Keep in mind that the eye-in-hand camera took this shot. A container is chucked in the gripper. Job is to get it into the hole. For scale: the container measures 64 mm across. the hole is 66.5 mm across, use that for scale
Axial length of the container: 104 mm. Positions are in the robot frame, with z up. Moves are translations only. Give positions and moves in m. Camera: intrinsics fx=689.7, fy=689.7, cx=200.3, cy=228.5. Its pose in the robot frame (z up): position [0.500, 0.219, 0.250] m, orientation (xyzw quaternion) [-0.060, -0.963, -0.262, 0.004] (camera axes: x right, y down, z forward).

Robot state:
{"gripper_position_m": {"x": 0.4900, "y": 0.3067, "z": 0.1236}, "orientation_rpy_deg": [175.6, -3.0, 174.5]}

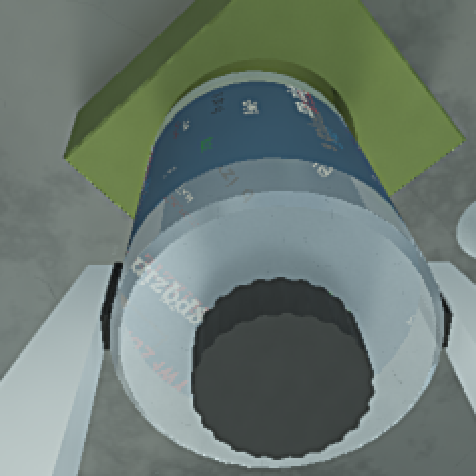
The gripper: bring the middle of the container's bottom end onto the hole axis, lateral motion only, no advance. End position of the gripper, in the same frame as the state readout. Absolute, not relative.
{"x": 0.4869, "y": 0.3087, "z": 0.1236}
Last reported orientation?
[175.6, -3.0, 174.5]
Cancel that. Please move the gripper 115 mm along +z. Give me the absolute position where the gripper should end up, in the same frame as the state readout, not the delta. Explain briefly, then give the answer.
Now at {"x": 0.4900, "y": 0.3067, "z": 0.1236}
Move by {"x": 0.0000, "y": 0.0000, "z": 0.1150}
x: 0.4900 + 0.0000 = 0.4900
y: 0.3067 + 0.0000 = 0.3067
z: 0.1236 + 0.1150 = 0.2386
So: {"x": 0.4900, "y": 0.3067, "z": 0.2386}
